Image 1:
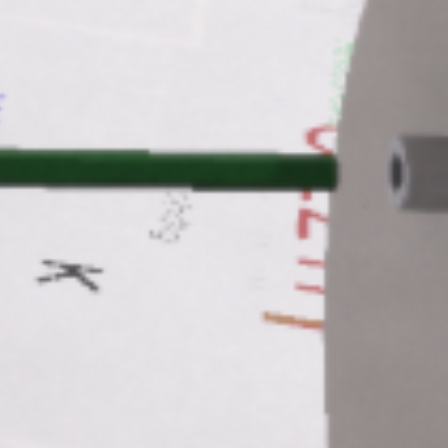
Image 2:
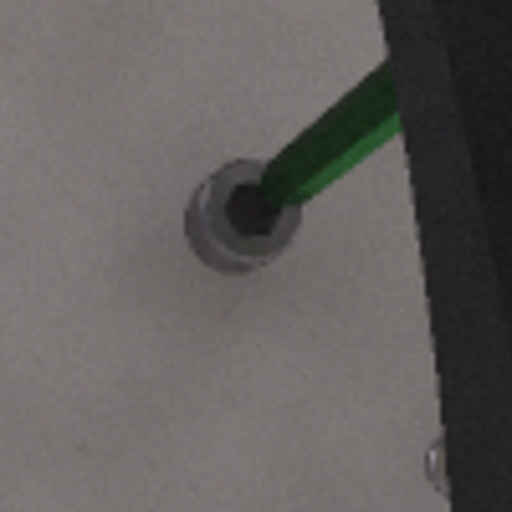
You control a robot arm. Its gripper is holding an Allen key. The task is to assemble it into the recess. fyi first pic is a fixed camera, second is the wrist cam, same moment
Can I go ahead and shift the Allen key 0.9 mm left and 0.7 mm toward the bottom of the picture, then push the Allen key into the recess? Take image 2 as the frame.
Yes. It's already straight, so go ahead.
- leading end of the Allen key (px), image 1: (335, 173)
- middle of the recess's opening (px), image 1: (396, 172)
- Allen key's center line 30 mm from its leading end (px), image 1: (59, 168)
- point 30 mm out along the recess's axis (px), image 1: (120, 166)
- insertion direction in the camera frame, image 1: [0.99, 0.04, 0.12]
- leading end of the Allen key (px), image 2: (284, 184)
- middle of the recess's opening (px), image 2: (253, 209)
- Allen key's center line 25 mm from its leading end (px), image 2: (375, 110)
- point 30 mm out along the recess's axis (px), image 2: (363, 125)
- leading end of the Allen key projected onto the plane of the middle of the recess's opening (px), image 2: (263, 200)
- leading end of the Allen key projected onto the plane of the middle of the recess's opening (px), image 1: (393, 174)
